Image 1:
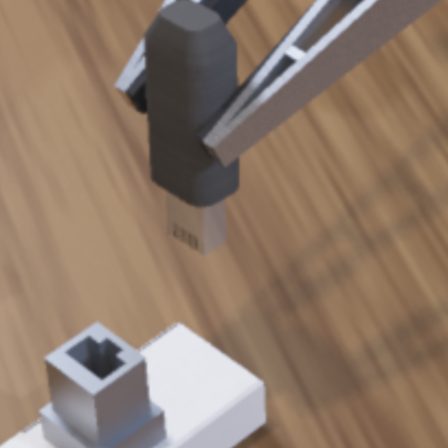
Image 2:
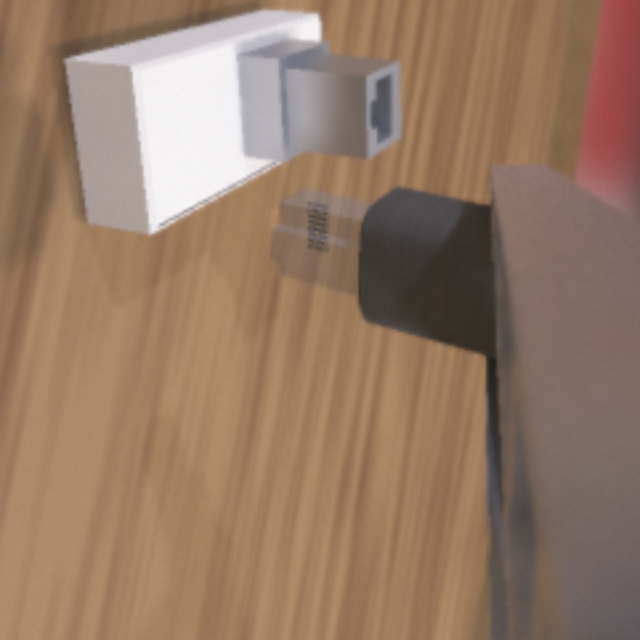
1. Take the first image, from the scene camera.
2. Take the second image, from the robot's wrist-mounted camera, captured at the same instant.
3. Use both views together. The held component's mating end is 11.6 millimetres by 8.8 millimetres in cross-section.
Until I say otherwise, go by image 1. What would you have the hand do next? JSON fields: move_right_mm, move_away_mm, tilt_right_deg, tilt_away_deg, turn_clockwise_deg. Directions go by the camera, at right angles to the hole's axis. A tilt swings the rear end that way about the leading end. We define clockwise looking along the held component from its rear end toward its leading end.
{"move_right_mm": -23.7, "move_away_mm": -30.9, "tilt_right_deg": -2, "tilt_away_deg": -4, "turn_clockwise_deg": 0}

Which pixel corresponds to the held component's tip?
(196, 238)

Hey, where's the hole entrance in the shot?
(95, 357)

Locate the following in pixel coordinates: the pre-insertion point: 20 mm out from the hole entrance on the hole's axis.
(86, 287)

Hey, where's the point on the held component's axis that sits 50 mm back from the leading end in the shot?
(190, 42)

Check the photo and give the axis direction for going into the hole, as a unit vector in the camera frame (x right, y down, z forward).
[0.04, 0.72, 0.70]

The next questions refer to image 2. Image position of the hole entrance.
(384, 108)

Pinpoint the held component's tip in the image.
(292, 231)

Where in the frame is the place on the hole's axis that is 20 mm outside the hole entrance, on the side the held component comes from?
(487, 120)

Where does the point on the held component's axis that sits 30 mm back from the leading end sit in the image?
(479, 277)

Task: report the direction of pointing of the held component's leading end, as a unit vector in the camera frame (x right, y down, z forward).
[-0.91, -0.19, 0.37]

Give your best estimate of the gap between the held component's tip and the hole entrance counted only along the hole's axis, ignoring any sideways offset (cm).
0.2 cm

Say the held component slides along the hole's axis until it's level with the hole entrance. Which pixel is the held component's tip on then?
(278, 229)

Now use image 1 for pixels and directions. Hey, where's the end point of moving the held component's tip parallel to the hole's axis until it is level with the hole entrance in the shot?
(197, 246)

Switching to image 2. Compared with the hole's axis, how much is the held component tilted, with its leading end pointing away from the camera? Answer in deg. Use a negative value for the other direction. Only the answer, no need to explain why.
3

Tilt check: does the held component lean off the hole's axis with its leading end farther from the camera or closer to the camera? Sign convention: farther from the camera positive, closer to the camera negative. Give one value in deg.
3

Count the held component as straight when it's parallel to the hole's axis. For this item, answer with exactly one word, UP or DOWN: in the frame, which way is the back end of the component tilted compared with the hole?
DOWN

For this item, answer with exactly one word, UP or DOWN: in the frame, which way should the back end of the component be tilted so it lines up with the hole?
UP
